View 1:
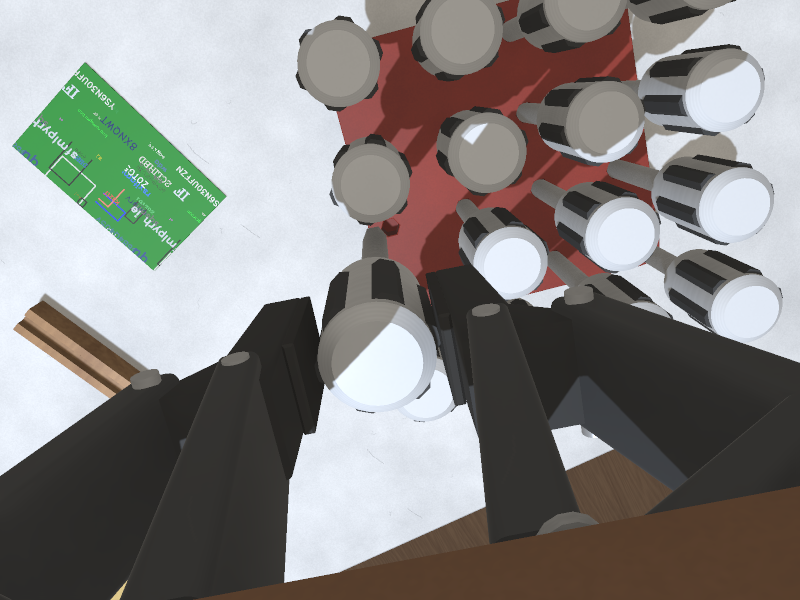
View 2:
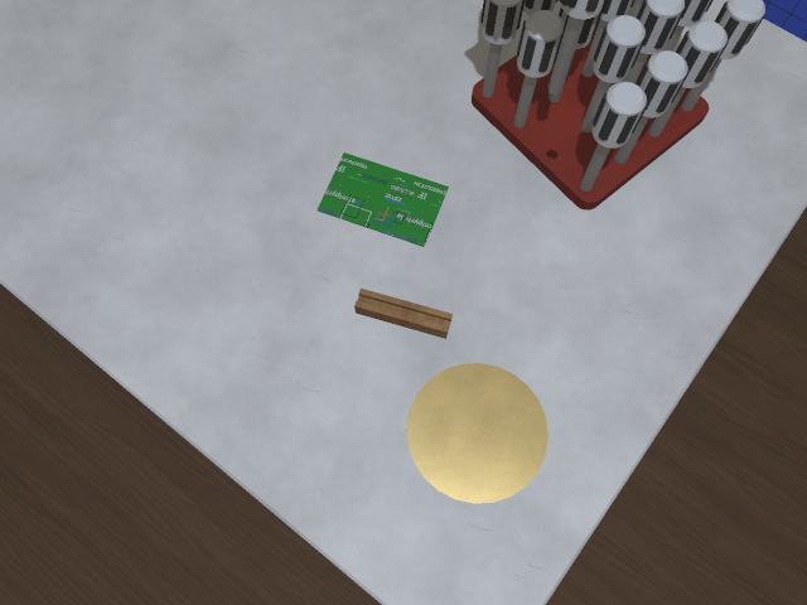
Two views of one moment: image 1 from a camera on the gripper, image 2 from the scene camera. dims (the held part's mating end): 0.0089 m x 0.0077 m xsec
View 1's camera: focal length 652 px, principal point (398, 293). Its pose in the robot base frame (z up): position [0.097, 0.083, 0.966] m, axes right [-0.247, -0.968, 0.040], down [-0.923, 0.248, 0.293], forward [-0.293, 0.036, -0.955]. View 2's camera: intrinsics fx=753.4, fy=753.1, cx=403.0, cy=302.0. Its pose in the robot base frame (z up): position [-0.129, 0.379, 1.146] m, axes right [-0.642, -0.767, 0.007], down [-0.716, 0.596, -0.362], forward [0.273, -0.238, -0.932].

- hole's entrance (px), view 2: (552, 154)
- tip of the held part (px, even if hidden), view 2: (554, 90)
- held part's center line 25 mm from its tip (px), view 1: (375, 252)
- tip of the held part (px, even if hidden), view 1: (374, 237)
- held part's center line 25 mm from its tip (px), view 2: (561, 65)
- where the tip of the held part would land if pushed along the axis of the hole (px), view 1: (374, 206)
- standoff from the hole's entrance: 6.96 cm
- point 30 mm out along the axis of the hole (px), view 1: (392, 240)
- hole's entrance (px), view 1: (390, 227)
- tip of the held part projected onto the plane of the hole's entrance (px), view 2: (536, 147)
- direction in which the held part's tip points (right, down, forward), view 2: [-0.01, 0.36, 0.93]
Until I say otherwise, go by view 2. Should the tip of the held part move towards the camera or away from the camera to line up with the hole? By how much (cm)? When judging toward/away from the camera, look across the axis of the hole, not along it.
0.18 cm towards
